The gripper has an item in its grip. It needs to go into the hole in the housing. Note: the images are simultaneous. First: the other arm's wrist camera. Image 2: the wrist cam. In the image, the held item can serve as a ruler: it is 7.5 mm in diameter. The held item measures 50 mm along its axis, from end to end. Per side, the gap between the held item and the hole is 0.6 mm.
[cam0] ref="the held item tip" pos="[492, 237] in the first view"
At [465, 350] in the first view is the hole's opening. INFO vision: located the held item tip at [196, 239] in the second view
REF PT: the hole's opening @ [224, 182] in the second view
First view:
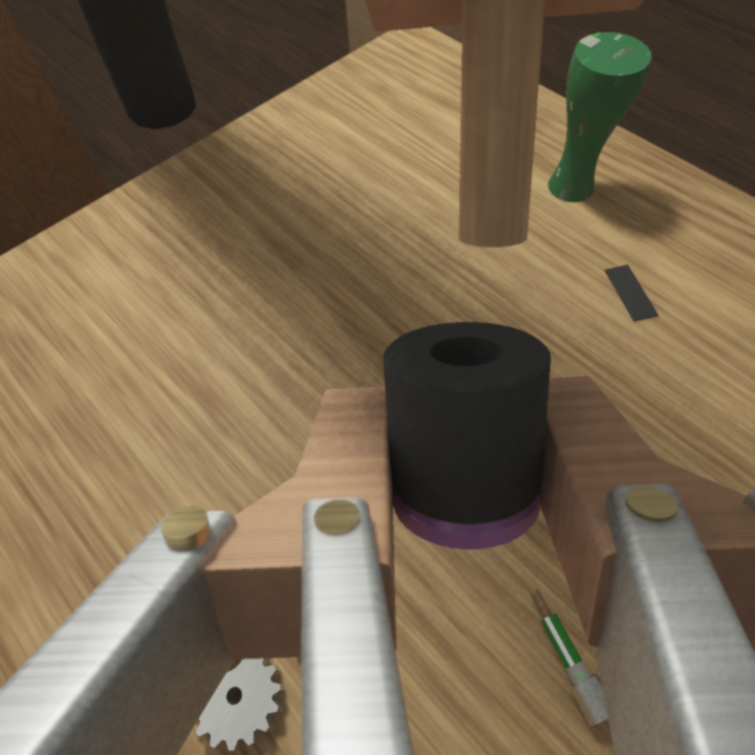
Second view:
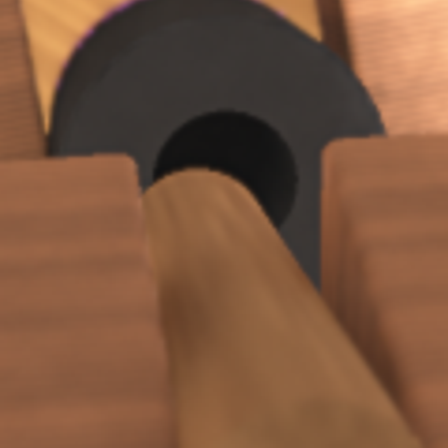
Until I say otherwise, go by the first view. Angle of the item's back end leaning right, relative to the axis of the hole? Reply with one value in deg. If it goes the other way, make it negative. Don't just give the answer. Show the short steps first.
Tip at [492, 237]
20 mm back along its center line: [502, 29]
If it were straight, that would be at [497, 30]
The difference has a component of 4.5 px right
At about 10.7 px/mm, that's 4.5 / 10.7 = 0.4 mm
Its back end leans asin(0.4 / 20) = 1° that way, so its tip points left
So: 1

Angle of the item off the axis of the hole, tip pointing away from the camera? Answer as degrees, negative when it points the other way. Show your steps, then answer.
If it were straight, the item would be seen about 77° from end-on
It's seen about 74° from end-on
Its back end leans 77 - 74 = 3° toward the camera, so its tip points away from the camera
So: 3
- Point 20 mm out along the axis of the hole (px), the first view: [465, 179]
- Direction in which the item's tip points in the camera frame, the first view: [0.05, 0.87, 0.48]
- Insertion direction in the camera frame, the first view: [0.07, 0.89, 0.44]
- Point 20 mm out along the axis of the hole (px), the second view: [267, 254]
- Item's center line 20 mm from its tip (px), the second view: [229, 316]
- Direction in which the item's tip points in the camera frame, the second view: [0.04, -0.13, 0.99]
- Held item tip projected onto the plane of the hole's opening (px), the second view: [175, 192]
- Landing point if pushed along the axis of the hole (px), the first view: [490, 349]

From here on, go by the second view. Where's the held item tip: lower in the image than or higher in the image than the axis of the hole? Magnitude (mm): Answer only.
0.6 mm lower
